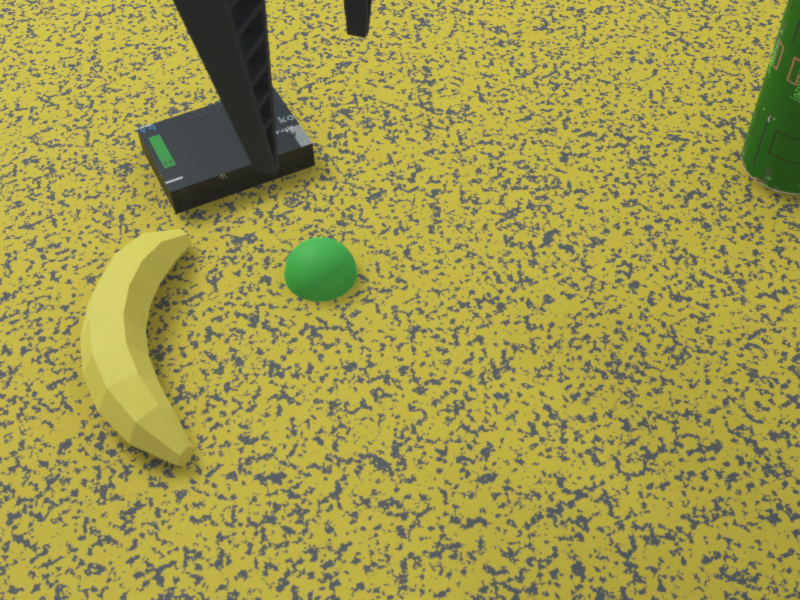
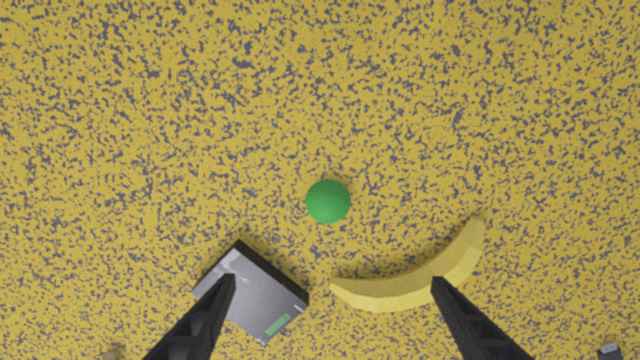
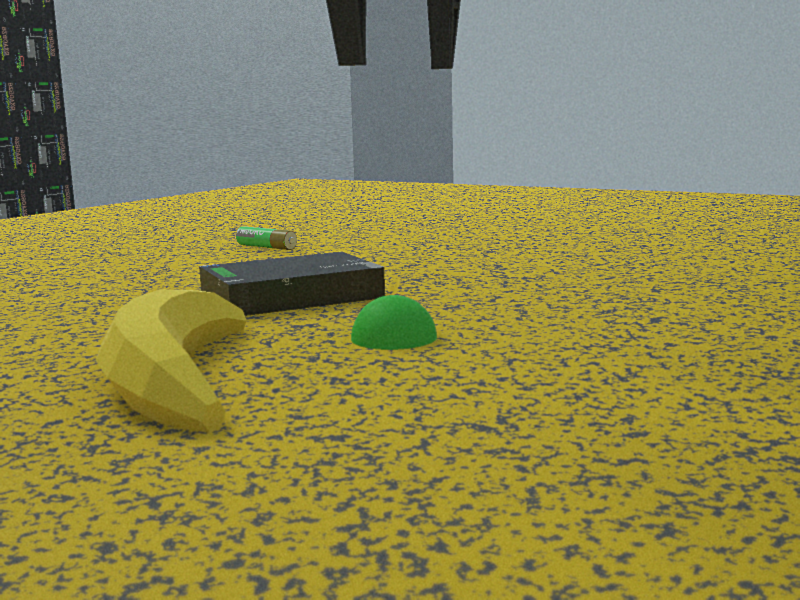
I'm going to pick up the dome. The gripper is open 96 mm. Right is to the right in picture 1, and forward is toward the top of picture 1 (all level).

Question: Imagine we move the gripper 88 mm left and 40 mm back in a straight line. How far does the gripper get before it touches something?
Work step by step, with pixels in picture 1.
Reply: Path of the gripper's tip: (315, 96) to (102, 160)
Height above the table: 120 mm to 120 mm
Nothing is in the way.
Answer: All the way
